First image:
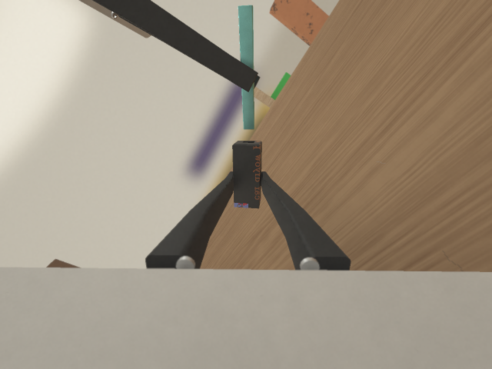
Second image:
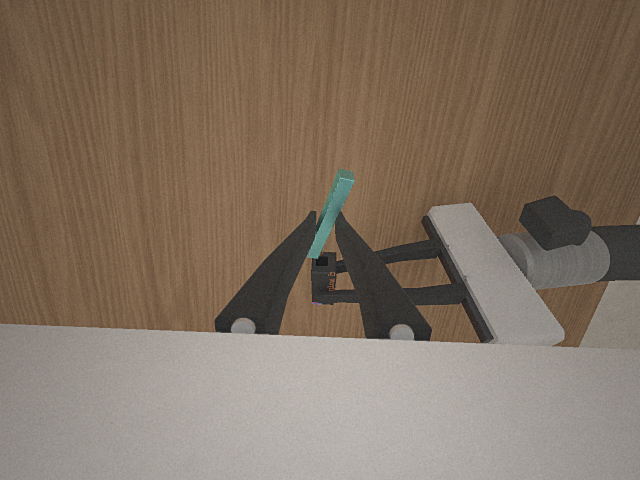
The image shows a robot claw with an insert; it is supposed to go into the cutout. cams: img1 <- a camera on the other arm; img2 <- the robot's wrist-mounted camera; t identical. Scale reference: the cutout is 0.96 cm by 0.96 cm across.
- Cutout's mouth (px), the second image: (321, 261)
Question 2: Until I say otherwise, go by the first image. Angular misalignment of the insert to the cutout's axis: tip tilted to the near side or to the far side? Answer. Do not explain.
Far side
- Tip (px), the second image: (312, 253)
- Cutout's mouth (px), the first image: (248, 141)
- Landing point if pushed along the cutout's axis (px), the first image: (249, 140)
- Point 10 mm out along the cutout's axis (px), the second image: (322, 253)
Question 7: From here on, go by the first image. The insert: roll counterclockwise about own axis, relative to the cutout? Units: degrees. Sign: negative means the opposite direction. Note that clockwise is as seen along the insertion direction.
5
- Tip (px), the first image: (249, 127)
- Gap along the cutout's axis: 10.8 mm
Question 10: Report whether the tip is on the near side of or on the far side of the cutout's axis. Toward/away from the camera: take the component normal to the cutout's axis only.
Far side
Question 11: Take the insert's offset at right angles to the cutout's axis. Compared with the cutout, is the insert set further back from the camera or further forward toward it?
Further back
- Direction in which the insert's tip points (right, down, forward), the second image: [-0.27, 0.62, 0.74]
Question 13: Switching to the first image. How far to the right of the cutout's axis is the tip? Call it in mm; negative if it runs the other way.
0.2
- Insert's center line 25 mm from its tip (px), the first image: (248, 96)
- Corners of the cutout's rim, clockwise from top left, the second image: (316, 256), (327, 256), (327, 266), (315, 265)
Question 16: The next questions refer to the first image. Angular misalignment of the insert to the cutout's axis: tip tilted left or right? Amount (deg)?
2° right
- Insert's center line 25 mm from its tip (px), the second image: (321, 233)
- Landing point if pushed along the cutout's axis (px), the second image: (312, 261)
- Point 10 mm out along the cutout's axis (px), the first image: (248, 129)
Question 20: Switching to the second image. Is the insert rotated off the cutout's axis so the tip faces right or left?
Left
